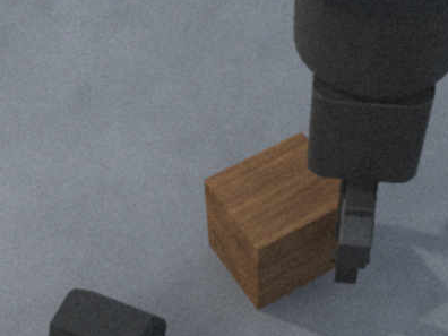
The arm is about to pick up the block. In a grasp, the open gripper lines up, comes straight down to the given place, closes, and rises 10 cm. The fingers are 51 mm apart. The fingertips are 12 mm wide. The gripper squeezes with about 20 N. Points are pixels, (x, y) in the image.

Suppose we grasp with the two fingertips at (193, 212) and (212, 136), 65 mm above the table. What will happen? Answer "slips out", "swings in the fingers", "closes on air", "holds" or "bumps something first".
closes on air
